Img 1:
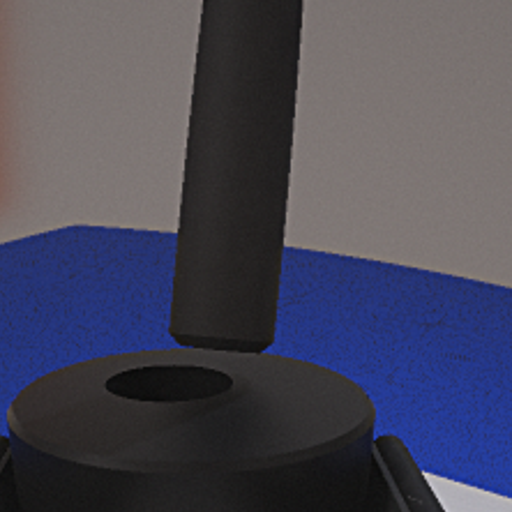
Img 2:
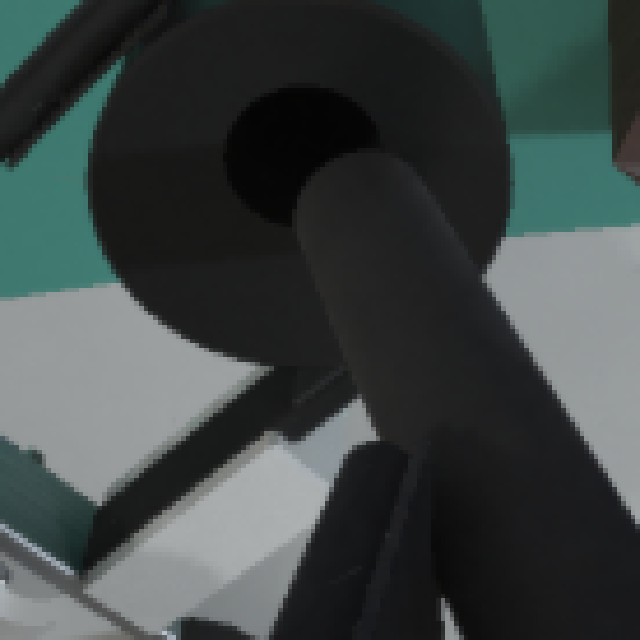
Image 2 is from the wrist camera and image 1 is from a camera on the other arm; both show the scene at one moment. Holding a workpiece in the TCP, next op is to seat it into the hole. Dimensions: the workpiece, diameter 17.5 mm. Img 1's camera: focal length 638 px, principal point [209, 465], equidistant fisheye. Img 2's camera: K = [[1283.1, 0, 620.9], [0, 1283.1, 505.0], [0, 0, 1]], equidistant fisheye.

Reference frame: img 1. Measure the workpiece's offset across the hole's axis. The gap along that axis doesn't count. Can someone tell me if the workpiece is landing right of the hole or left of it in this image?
It's landing right of it.
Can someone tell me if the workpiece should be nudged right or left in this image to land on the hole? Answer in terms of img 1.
It should be nudged left.
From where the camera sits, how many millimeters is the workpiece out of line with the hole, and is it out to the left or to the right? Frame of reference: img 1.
8.5 mm, to the right
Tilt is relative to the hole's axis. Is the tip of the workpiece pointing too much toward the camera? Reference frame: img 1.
Yes
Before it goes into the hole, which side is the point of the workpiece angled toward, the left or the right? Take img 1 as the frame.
It's angled toward the left.
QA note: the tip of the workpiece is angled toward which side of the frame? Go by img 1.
Left
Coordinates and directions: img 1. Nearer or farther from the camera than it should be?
farther
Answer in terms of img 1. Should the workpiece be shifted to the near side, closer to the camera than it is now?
Yes
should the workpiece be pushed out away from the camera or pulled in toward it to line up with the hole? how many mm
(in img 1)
pulled in toward the camera, 2.0 mm
